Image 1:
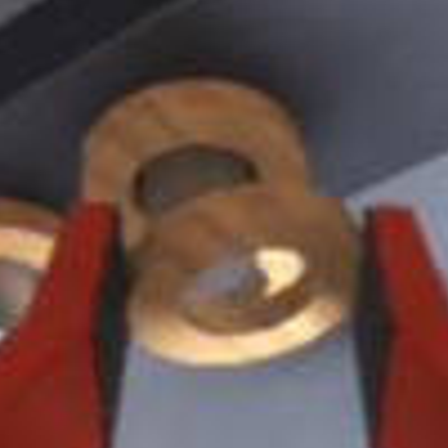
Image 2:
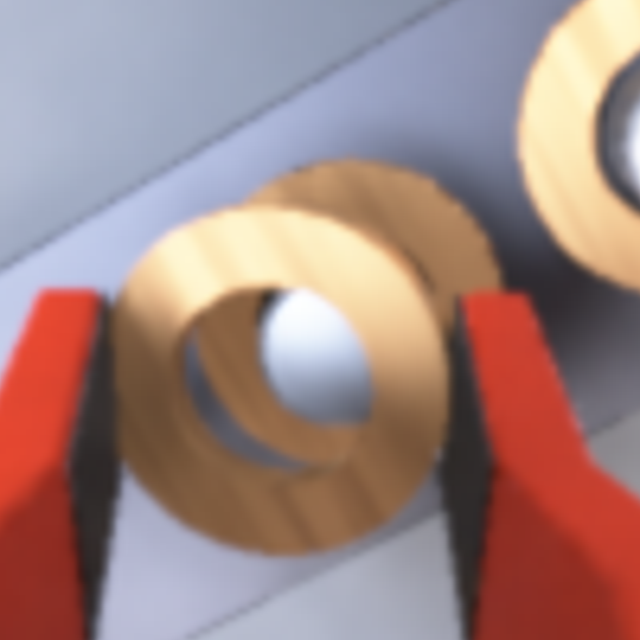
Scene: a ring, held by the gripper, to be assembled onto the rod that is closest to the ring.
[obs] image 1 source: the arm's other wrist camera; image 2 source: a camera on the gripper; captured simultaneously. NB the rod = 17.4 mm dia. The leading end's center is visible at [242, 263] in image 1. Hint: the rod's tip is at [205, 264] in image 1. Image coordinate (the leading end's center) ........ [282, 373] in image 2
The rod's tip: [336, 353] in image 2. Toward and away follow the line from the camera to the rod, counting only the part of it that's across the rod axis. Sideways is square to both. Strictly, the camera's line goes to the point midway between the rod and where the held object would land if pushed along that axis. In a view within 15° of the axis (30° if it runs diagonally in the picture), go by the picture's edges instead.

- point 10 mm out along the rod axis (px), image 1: [211, 317]
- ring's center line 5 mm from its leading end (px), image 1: [249, 289]
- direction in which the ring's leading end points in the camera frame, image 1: [-0.23, -0.79, 0.57]
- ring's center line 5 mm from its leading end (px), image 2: [271, 385]
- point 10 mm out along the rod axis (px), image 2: [327, 377]
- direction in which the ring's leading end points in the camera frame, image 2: [0.20, -0.26, 0.95]
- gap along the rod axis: 2 mm
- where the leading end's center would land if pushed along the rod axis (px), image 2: [284, 368]
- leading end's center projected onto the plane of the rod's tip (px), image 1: [240, 253]
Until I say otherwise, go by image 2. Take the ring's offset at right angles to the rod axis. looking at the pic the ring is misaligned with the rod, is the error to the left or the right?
to the left
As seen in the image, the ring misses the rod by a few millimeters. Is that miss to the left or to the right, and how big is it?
To the left, 4 mm
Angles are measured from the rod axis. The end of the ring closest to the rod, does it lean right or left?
It leans right.
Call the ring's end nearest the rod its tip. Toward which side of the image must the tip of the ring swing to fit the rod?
Left
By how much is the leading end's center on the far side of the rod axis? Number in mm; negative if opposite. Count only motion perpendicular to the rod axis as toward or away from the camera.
4
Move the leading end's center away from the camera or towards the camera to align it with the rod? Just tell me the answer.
towards
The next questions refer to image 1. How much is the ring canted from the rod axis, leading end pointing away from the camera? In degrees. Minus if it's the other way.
-1
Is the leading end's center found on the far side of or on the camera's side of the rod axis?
camera's side
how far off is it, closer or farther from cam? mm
closer, 2 mm
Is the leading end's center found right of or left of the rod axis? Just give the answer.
right
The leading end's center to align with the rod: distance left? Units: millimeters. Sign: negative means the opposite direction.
6
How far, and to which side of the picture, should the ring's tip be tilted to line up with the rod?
6° to the right
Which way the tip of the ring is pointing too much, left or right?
It points too much to the left.
